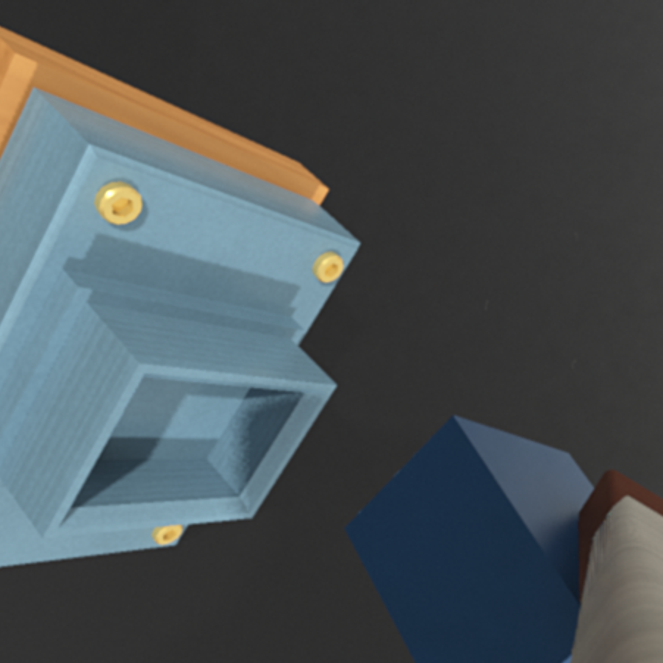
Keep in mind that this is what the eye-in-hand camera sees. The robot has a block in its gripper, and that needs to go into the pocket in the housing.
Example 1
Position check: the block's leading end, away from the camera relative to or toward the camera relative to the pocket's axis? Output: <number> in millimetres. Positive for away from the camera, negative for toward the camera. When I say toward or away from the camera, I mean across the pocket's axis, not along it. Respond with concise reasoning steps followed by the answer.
Leading end at [465, 487], pocket at [205, 453]
Gap along the axis ≈ 38.0 mm
Pushed straight in, it lands at [286, 308]
Its miss has a component of 64.5 px toward the camera
Scale that way ≈ 4.46 px/mm
Offset = 64.5 / 4.46 = 14.5 mm
Answer: -14.5
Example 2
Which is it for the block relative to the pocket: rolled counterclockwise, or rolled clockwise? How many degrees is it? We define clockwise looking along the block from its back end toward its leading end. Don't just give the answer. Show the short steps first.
Across its leading end, its midline runs from [416, 535] to [517, 435]
Matched to the pocket, that would run from [419, 536] to [514, 435]
So it's rolled about 3° clockwise
Answer: 3° clockwise
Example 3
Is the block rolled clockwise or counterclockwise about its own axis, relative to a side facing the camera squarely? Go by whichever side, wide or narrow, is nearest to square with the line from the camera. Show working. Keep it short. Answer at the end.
Across its leading end, its midline runs from [416, 535] to [517, 435]
Square to the camera, that would run from [400, 528] to [529, 446]
So it's rolled about 26° counterclockwise
Answer: Counterclockwise
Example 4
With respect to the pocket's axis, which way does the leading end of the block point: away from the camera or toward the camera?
Away
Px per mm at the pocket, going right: 7.1
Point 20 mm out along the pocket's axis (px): [283, 544]
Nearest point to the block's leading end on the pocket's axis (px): [362, 636]
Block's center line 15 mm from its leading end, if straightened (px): [549, 570]
